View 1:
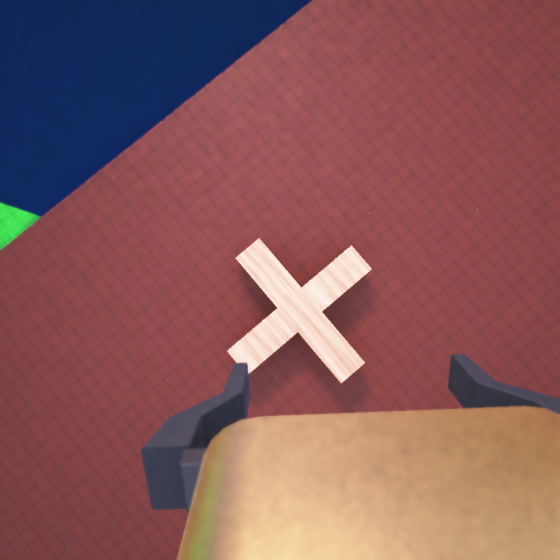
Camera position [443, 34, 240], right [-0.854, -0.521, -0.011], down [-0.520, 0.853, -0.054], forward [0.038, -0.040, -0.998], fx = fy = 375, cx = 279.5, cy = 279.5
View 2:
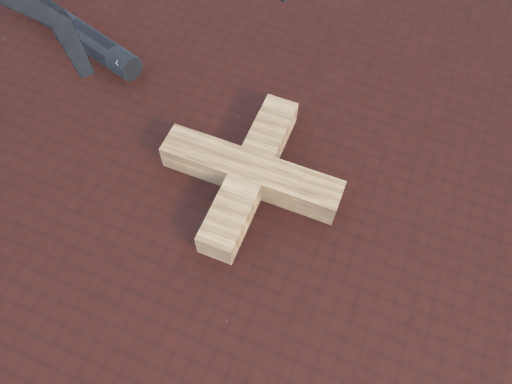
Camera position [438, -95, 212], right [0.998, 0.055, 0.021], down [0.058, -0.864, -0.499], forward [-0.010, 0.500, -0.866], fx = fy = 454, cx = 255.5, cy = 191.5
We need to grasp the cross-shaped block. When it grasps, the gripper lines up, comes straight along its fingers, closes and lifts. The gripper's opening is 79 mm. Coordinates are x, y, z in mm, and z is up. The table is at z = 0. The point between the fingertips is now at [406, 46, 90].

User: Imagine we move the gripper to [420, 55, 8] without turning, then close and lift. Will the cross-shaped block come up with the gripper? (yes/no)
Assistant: no

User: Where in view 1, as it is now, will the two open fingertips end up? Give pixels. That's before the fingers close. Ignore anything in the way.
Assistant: [235, 352] and [364, 346]

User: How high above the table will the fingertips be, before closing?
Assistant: 8 mm
